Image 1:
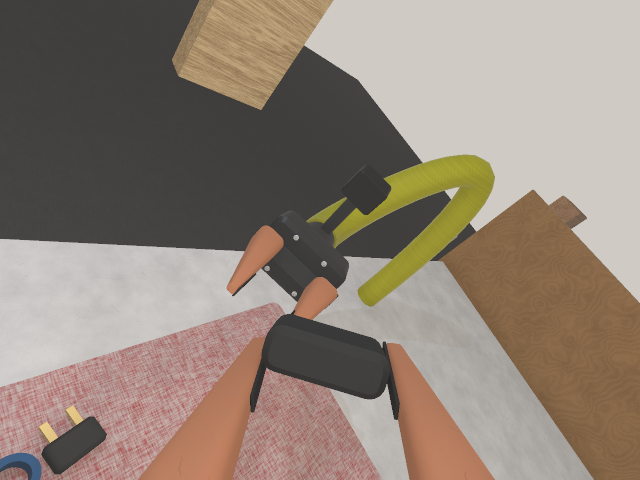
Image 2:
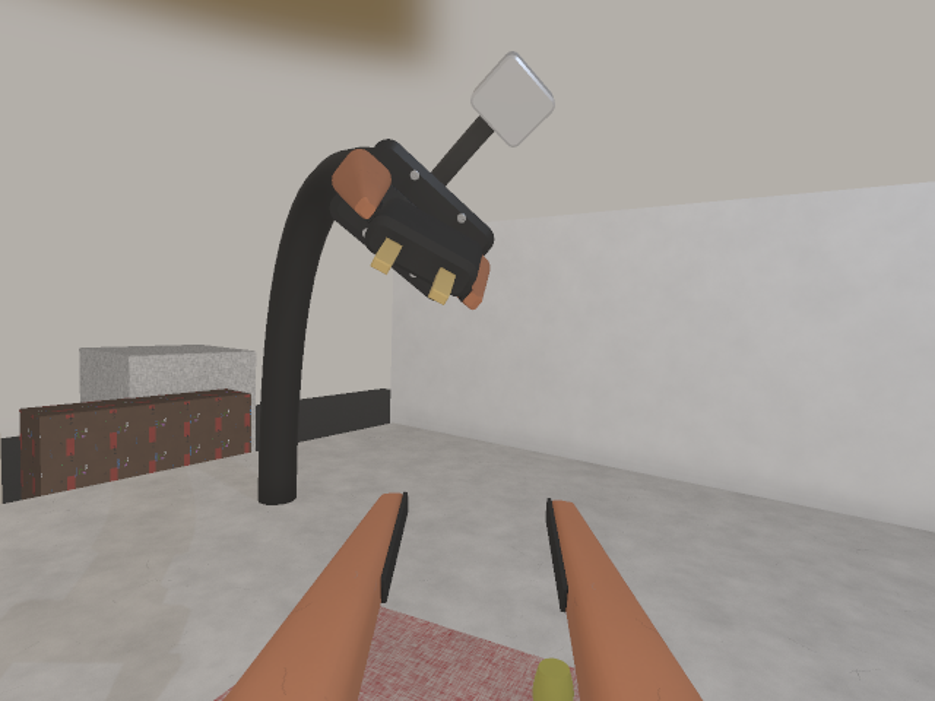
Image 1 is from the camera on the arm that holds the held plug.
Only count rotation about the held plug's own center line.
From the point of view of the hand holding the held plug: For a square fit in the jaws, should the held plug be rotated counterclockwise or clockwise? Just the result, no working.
counterclockwise
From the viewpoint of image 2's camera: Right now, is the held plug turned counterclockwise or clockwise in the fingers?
counterclockwise
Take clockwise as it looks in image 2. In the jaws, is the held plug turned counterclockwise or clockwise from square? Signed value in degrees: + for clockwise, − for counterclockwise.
-13.7
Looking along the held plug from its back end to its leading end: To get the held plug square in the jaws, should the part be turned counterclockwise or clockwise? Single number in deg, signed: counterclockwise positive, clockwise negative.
13.7
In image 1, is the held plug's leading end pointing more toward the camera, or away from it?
away
